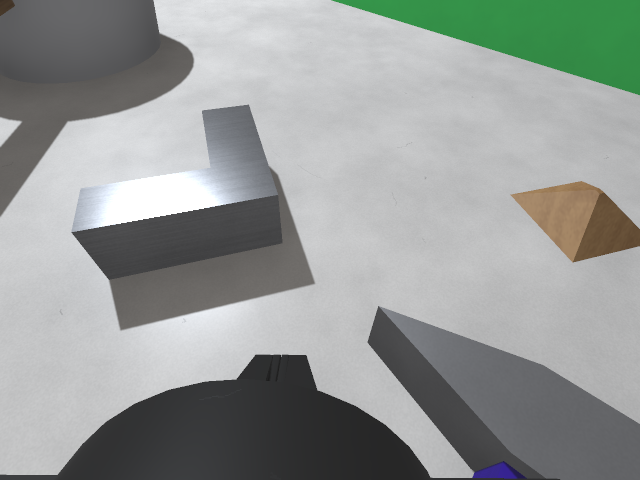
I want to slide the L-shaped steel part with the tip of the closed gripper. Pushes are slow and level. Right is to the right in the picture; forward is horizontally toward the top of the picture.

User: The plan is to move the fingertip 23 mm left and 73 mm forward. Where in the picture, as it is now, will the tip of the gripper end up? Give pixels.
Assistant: (242, 204)

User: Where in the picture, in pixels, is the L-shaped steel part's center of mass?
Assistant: (209, 192)

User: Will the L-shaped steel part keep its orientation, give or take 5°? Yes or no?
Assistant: No

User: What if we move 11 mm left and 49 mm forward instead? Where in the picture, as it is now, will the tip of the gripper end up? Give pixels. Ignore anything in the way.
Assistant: (262, 247)

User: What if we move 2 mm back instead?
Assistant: (280, 371)

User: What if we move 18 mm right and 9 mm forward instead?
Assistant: (337, 338)
